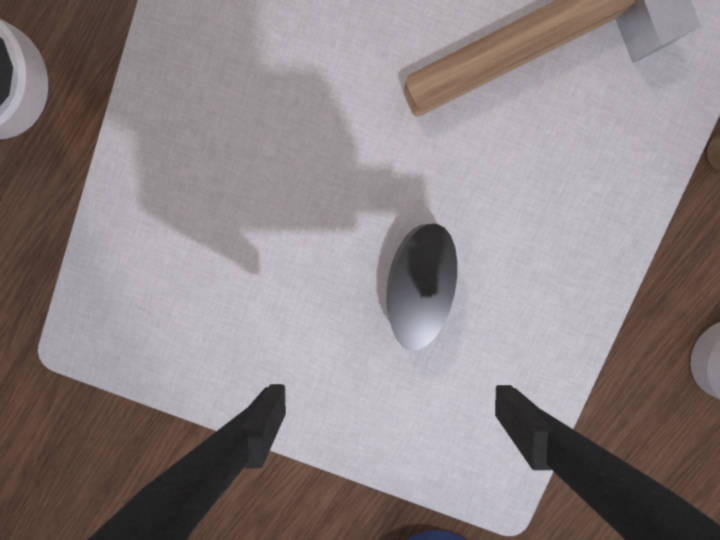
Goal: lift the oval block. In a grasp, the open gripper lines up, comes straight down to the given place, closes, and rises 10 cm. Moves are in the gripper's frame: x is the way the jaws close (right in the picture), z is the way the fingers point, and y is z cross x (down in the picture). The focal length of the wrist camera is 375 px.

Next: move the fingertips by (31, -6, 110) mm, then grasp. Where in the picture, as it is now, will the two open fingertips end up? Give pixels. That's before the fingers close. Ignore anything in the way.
(358, 325) and (487, 325)

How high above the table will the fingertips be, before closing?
27 mm

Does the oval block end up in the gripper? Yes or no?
Yes
